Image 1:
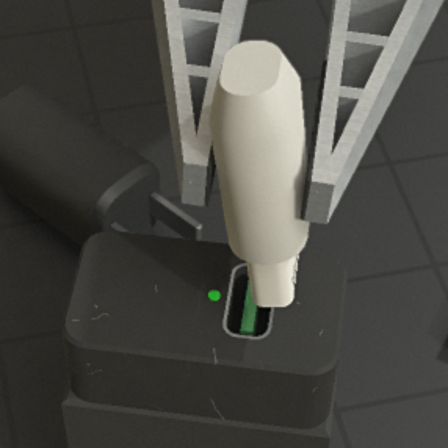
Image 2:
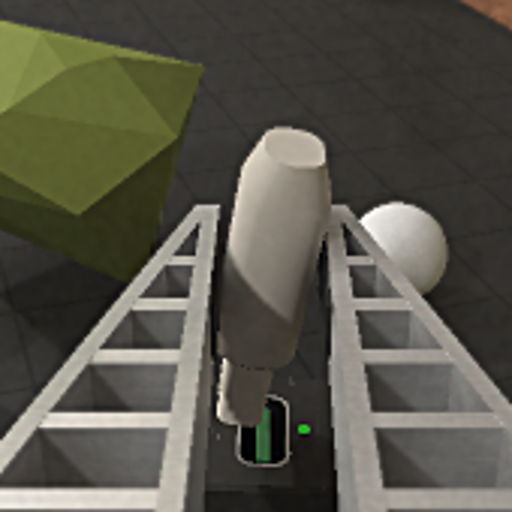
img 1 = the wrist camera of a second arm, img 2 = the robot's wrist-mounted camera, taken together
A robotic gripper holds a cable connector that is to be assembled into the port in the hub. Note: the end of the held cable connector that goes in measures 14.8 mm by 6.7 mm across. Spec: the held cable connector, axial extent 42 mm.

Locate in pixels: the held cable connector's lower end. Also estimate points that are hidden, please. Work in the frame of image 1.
[276, 273]
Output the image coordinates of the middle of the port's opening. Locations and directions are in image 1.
[251, 300]
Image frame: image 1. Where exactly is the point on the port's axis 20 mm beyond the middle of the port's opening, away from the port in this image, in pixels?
[255, 219]
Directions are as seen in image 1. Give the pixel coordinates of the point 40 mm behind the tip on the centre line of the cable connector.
[252, 81]
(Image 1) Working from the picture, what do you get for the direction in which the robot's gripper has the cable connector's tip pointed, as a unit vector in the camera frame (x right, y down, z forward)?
[0.13, 0.59, 0.80]
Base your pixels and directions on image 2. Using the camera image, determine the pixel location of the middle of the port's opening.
[263, 429]
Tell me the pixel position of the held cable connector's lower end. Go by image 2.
[240, 393]
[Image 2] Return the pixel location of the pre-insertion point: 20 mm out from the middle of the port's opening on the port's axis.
[269, 325]
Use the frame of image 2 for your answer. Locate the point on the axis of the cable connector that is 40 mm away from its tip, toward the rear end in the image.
[291, 163]
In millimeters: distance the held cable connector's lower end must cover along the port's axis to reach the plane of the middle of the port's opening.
7.3 mm
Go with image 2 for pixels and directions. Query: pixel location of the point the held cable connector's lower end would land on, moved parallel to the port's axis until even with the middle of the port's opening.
[238, 430]
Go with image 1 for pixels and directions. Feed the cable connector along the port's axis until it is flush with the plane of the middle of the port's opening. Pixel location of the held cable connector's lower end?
[274, 301]
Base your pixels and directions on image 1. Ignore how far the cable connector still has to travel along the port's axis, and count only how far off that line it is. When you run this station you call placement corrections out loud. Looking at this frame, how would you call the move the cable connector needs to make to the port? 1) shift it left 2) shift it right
1
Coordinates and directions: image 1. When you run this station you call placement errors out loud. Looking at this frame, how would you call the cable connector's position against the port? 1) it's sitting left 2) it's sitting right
2
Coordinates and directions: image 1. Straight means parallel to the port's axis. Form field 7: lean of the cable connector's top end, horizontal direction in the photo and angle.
Left, 8°
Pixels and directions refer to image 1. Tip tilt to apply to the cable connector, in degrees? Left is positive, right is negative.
+8°
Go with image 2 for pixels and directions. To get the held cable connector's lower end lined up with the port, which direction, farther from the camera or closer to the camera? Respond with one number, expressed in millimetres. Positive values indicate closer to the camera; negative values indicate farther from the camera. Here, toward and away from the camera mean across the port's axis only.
-0.5
